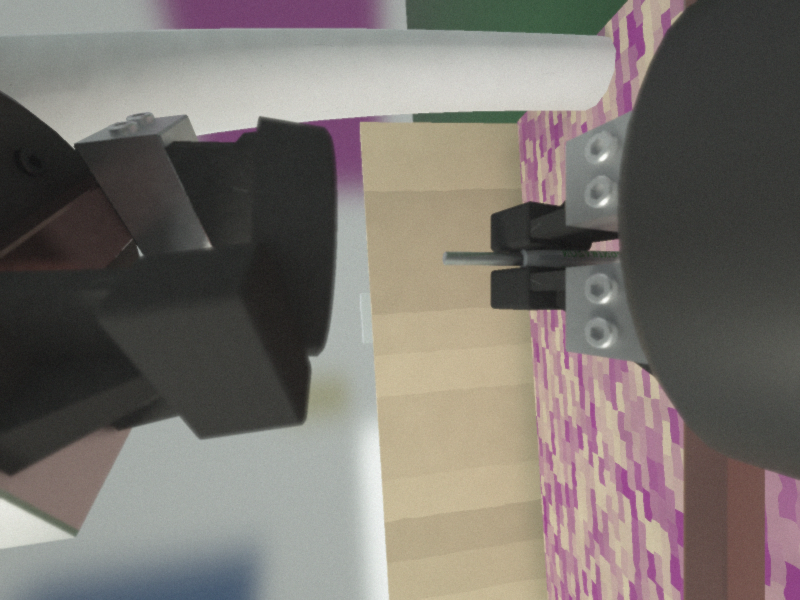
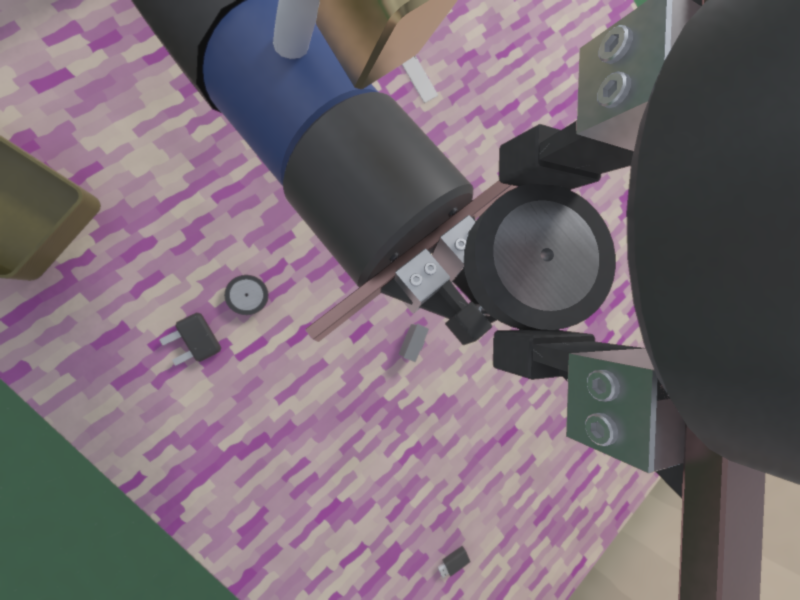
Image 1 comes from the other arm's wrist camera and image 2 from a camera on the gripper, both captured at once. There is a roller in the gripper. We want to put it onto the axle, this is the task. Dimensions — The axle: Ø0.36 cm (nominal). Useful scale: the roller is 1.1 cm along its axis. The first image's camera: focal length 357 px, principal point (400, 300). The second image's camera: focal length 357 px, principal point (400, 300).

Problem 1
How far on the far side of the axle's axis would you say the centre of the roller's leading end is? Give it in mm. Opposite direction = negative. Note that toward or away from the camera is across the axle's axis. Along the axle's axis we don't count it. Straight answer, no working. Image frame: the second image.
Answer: -13

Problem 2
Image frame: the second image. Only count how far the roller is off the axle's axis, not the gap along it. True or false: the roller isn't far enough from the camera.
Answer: True

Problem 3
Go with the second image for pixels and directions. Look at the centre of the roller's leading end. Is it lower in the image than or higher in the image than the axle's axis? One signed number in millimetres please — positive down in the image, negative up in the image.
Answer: -17

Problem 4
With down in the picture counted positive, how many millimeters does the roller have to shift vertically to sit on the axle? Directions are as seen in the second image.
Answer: 17 mm
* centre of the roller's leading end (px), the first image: (321, 246)
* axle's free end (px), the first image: (444, 258)
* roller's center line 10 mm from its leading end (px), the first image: (264, 243)
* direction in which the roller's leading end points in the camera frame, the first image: [0.95, 0.02, 0.32]
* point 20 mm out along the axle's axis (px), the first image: (365, 257)
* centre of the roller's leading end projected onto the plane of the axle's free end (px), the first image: (471, 248)
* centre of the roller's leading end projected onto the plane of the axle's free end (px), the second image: (481, 268)

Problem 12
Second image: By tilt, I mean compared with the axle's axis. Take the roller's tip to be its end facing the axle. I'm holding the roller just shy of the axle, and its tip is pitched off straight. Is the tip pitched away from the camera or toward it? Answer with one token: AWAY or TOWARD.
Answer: AWAY
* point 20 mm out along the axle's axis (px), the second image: (543, 317)
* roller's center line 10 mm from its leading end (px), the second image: (546, 255)
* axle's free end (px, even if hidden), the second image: (510, 313)

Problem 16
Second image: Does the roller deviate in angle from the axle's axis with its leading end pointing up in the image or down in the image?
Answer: down

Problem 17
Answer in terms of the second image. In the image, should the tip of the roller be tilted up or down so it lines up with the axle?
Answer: up
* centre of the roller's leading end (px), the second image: (528, 263)
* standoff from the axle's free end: 29 mm

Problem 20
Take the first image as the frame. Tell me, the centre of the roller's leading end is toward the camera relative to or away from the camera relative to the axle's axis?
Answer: toward

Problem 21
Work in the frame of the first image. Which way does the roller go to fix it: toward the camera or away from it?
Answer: Away from the camera, 21 mm.
